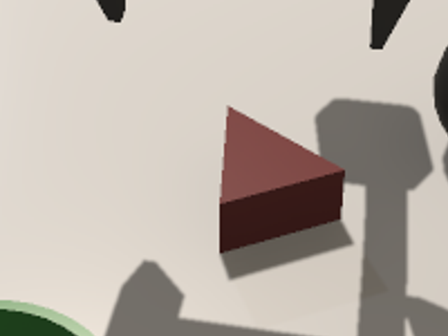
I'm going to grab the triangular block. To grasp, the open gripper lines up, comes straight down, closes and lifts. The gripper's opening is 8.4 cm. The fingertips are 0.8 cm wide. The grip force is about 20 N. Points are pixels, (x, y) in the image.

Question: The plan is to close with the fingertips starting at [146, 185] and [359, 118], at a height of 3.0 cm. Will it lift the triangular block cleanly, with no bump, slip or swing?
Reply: No.
